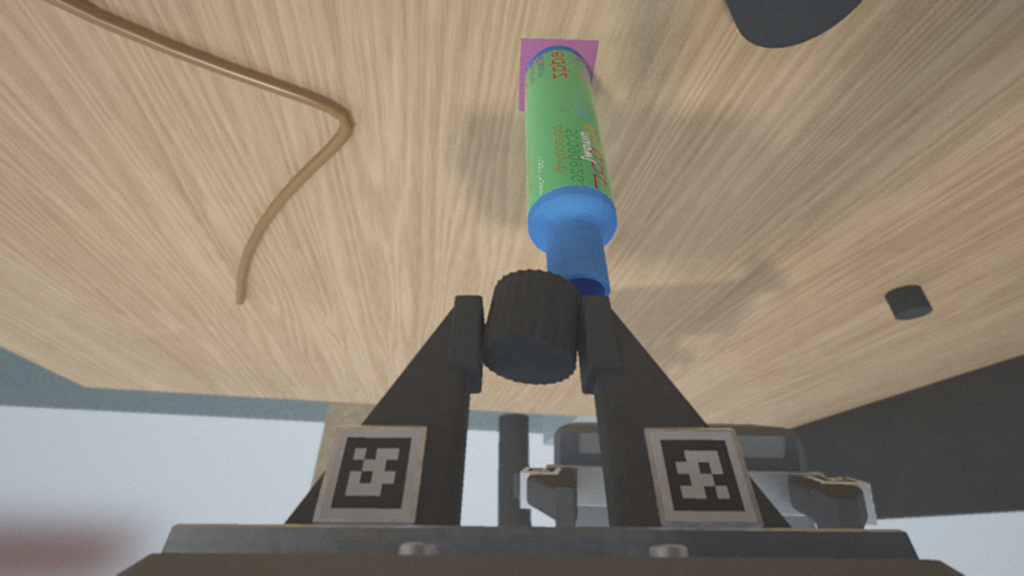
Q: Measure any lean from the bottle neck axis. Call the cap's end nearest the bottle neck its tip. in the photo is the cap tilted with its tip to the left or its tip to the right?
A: right

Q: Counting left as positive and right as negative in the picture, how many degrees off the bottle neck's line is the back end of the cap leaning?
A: 9°

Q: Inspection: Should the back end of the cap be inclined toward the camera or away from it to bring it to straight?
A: The back end should be inclined 2° away from the camera.

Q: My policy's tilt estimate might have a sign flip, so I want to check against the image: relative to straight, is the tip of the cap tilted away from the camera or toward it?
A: The tip is tilted away from the camera.

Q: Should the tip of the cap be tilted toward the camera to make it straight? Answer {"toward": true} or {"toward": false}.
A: {"toward": true}

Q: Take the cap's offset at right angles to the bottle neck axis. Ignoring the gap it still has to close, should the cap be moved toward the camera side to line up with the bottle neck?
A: No

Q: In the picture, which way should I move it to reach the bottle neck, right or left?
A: right

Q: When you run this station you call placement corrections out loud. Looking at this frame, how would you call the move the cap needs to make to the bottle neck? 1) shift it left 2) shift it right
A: 2
